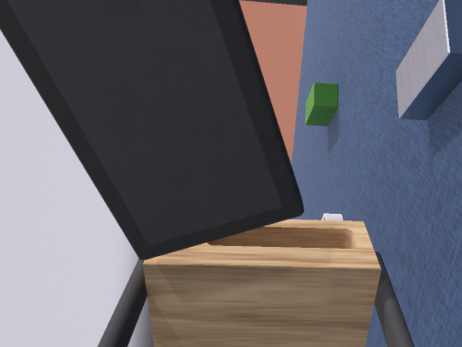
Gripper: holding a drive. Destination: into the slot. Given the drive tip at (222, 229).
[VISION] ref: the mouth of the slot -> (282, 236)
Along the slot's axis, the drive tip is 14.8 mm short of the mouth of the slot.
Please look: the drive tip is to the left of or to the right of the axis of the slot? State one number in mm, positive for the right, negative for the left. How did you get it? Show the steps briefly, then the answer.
Tip at (222, 229), slot at (282, 236)
Gap along the axis ≈ 14.8 mm
Pushed straight in, it lands at (222, 270)
Its miss has a component of 58.3 px to the left
Scale that way ≈ 3.06 px/mm
Offset = 58.3 / 3.06 = 19.1 mm
Final answer: -19.1
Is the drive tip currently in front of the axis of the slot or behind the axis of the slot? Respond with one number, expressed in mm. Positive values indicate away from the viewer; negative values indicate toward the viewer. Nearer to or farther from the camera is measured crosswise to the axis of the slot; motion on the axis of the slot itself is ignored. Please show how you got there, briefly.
Tip at (222, 229), slot at (282, 236)
Gap along the axis ≈ 14.8 mm
Pushed straight in, it lands at (222, 270)
Its miss has a component of 34.7 px toward the viewer
Scale that way ≈ 1.81 px/mm
Offset = 34.7 / 1.81 = 19.2 mm
Final answer: -19.2
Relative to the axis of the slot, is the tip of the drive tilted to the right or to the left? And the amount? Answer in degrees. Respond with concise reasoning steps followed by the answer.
Tip at (222, 229)
50 mm back along its center line: (145, 60)
If it were straight, that would be at (218, 49)
The difference has a component of 73.8 px to the left
At about 4.37 px/mm, that's 73.8 / 4.37 = 16.9 mm
Its rear end leans asin(16.9 / 50) = 20° that way, so its tip points to the right
Final answer: 20° right
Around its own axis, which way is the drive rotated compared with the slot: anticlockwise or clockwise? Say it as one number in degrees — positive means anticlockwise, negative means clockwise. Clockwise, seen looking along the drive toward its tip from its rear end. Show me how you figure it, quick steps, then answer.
Across its tip, its midline runs from (146, 251) to (300, 207)
Matched to the slot, that would run from (146, 250) to (300, 208)
So it's rolled about 1° anticlockwise
Final answer: 1
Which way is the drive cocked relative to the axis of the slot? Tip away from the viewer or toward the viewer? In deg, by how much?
1° away
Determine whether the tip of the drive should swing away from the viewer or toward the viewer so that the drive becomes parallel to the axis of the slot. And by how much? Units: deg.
1° toward
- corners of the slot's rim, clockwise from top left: (209, 225), (352, 228), (358, 248), (205, 245)
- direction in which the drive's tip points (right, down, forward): [0.28, 0.80, 0.52]
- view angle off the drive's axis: 59°
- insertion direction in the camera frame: [-0.06, 0.86, 0.51]
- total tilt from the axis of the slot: 20°
